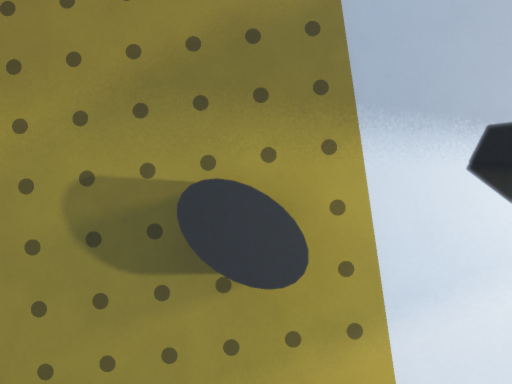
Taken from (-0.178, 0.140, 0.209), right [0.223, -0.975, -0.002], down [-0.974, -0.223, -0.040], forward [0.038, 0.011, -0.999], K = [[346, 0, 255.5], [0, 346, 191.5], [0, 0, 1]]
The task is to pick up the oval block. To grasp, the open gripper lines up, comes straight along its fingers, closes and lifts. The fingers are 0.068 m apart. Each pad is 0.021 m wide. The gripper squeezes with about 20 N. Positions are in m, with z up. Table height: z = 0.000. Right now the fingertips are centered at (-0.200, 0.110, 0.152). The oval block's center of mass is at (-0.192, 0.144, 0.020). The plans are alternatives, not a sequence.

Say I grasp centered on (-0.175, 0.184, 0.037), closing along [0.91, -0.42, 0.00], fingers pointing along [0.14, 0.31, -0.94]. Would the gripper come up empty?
Yes.

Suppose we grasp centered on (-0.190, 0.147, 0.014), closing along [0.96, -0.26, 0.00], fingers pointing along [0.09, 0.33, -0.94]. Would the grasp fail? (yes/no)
no

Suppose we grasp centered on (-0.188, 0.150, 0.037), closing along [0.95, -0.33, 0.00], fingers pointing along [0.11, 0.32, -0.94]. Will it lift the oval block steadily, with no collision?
Yes
